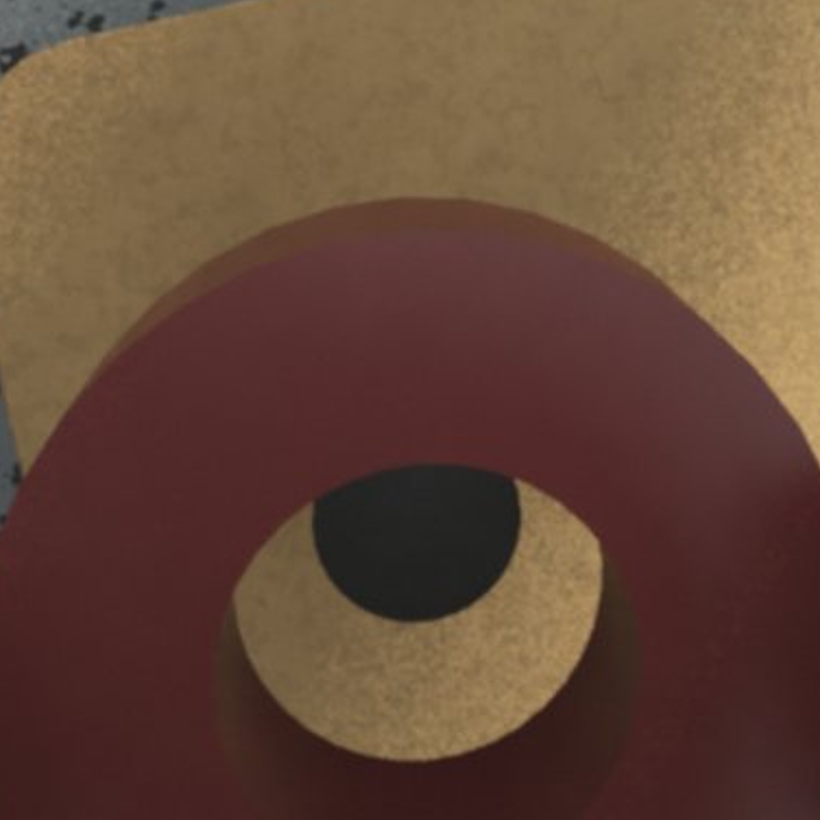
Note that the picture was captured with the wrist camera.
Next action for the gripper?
It's lined up and straight, so guide it straight on.

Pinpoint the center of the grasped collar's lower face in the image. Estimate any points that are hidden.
(419, 579)

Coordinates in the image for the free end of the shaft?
(417, 519)

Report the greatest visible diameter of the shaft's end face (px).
212 px

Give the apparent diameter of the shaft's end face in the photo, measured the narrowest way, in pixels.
203 px

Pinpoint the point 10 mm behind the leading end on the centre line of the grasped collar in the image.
(427, 649)

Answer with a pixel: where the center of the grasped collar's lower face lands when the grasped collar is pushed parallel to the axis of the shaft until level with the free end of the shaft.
(418, 570)

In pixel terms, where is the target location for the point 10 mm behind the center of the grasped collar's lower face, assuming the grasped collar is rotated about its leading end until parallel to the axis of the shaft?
(427, 649)
